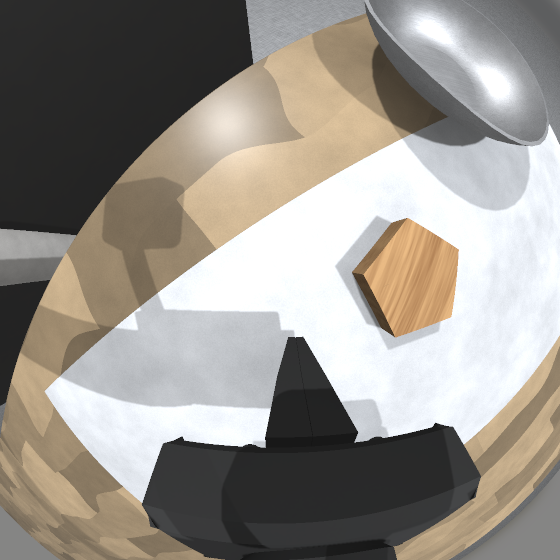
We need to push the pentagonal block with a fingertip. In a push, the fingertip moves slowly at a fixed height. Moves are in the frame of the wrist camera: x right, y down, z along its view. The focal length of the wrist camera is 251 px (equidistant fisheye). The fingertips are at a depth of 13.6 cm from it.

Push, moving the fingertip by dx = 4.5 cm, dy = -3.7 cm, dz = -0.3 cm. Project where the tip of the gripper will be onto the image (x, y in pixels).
[375, 281]

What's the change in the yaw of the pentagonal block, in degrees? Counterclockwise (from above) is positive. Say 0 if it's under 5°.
-15
